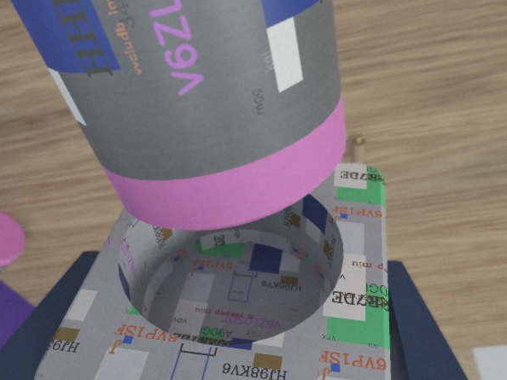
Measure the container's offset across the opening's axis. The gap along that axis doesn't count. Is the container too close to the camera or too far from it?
Too far
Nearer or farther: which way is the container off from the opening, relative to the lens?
Farther
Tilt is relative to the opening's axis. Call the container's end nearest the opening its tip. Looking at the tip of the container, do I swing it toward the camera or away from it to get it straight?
Away
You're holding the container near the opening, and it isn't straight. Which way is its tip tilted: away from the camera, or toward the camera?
toward
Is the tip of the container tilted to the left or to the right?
The tip is tilted to the right.
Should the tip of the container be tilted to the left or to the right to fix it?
The tip should be tilted to the left.
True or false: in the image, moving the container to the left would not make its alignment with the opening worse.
True
